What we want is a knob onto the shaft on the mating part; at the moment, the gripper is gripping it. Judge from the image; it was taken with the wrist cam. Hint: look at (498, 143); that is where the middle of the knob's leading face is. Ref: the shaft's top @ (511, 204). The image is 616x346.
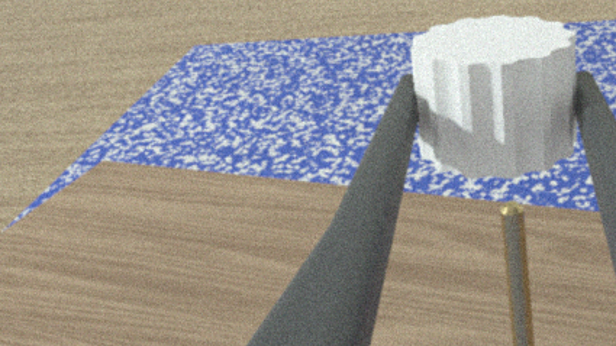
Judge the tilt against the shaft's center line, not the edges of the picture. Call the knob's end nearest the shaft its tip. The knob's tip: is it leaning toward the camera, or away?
toward

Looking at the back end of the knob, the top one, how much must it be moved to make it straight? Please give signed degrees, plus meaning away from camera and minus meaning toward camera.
-4°

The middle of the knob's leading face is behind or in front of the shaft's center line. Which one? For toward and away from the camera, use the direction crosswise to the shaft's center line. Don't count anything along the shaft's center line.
Behind

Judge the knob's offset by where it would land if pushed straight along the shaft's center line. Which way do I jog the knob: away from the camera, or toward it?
toward
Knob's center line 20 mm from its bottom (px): (493, 52)
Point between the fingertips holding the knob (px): (496, 88)
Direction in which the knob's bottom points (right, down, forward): [0.06, 0.94, 0.35]
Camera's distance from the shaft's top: 17.1 cm
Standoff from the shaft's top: 1.26 cm
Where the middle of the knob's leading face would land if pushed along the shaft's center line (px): (503, 194)
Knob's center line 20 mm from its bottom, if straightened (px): (490, 55)
